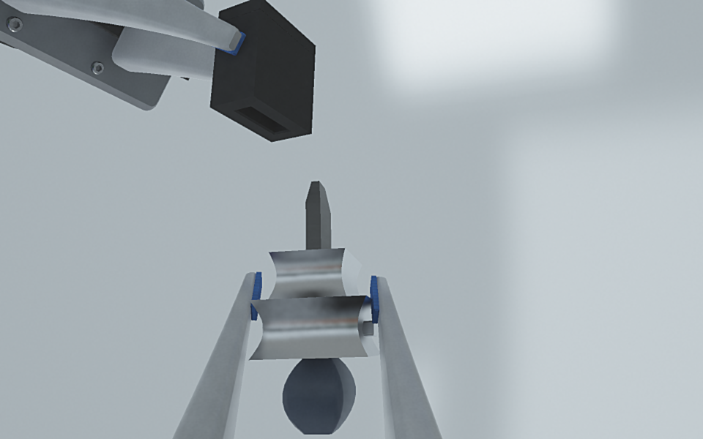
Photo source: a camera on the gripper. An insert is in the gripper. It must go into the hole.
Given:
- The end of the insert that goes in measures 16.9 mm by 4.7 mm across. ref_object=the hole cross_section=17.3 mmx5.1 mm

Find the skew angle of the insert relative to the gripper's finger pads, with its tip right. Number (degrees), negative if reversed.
-3
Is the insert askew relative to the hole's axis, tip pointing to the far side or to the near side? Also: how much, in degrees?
1° to the near side
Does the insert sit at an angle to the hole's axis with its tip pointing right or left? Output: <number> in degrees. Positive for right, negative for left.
-3
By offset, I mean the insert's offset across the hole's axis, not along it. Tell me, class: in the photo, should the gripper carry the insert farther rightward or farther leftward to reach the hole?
It should carry it farther leftward.
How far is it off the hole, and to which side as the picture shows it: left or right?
18 mm to the right
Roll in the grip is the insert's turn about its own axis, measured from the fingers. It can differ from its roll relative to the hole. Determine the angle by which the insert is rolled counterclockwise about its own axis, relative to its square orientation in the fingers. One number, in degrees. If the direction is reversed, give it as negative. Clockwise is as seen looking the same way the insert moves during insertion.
13
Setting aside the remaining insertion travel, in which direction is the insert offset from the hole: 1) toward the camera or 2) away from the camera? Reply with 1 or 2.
2
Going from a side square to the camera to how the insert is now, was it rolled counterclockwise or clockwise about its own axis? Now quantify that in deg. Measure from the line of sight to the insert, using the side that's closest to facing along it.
12° counterclockwise
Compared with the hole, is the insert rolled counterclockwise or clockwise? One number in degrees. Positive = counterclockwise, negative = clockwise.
-20
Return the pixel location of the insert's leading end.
(318, 185)
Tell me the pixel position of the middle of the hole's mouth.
(263, 121)
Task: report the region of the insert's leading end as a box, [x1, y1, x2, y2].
[311, 180, 325, 189]
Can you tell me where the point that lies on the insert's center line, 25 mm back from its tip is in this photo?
(319, 260)
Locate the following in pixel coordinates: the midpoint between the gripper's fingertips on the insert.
(316, 280)
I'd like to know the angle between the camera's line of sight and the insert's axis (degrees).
73
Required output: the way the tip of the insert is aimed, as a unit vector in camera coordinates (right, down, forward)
[-0.03, -0.97, 0.23]
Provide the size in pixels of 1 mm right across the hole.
3.6
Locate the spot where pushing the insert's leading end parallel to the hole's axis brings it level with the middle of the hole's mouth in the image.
(319, 158)
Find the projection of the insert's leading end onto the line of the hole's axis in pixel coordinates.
(261, 152)
